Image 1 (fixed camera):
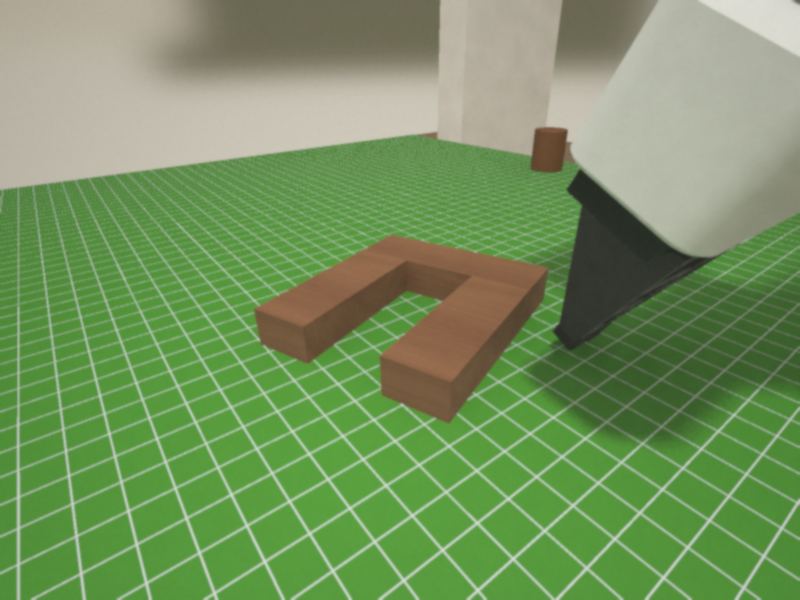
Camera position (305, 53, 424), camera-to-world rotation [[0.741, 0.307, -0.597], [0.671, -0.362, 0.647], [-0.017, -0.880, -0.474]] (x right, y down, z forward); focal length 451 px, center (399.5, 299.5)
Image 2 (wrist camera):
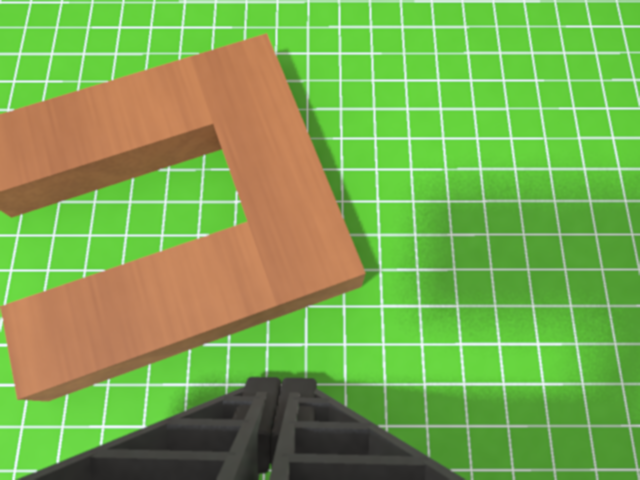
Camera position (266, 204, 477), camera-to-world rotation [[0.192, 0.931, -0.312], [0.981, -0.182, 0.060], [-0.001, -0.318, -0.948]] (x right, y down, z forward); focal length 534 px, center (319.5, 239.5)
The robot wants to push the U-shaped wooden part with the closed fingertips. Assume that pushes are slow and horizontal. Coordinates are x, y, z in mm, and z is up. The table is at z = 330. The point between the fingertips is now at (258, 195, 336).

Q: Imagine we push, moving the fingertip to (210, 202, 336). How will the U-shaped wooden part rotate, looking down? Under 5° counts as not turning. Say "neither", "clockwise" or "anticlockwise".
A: anticlockwise
